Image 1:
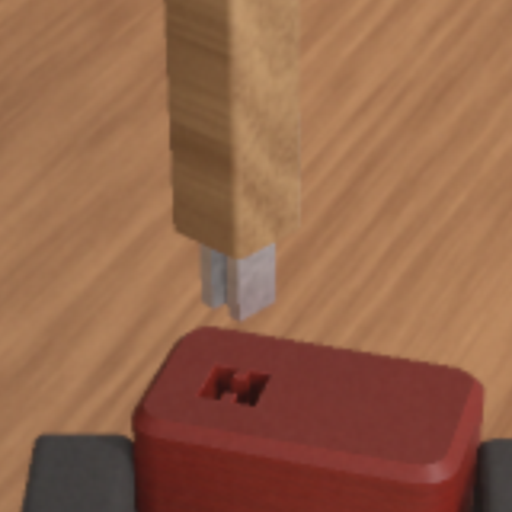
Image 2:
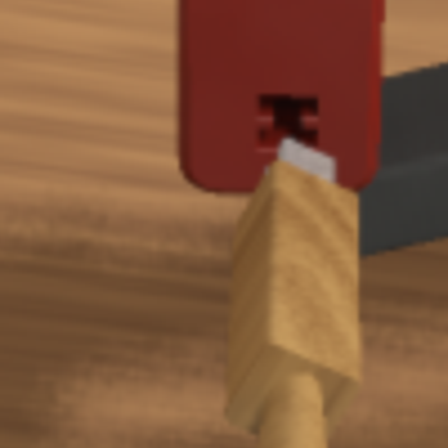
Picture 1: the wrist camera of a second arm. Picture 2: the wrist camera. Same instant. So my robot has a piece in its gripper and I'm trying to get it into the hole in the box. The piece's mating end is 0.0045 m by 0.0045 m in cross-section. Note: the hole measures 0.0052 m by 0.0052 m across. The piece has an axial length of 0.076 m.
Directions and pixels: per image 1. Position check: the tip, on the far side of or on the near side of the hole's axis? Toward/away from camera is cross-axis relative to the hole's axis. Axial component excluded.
Near side

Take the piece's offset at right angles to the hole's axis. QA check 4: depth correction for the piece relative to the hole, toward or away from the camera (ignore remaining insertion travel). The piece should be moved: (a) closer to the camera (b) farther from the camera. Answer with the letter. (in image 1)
b

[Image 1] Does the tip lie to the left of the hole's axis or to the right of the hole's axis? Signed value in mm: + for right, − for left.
0

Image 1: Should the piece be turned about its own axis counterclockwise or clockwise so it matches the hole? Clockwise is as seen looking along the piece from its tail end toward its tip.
Counterclockwise

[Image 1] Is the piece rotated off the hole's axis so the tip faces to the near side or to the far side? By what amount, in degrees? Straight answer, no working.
0°
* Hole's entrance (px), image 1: [234, 384]
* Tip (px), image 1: [238, 303]
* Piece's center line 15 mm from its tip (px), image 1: [235, 146]
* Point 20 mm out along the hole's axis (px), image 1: [234, 186]
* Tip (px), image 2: [296, 168]
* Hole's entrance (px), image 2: [287, 123]
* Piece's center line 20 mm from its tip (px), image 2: [294, 296]
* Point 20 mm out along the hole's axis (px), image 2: [285, 240]
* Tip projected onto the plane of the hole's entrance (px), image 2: [297, 116]
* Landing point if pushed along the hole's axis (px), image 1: [238, 391]
